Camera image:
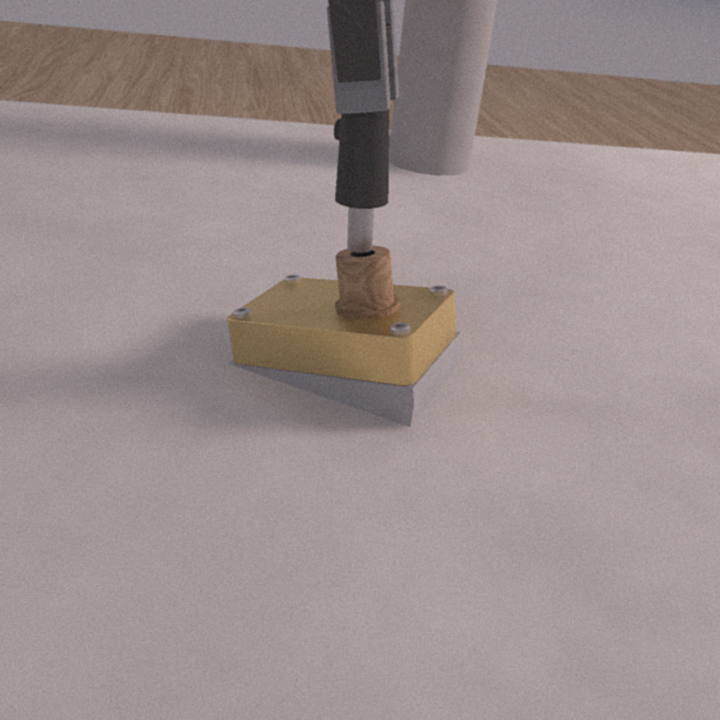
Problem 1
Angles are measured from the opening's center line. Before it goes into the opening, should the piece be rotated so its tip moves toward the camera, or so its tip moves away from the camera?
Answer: It should be rotated so its tip moves toward the camera.

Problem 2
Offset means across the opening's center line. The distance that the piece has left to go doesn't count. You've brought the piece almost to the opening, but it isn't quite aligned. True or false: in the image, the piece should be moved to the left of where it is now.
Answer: False

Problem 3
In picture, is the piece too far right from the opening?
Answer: No

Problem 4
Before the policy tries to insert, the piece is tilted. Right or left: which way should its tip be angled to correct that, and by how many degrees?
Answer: Right, 7 degrees

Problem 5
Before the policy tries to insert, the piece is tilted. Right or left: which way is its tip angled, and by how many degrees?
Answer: Left, 7 degrees

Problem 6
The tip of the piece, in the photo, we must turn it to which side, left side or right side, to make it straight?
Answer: right
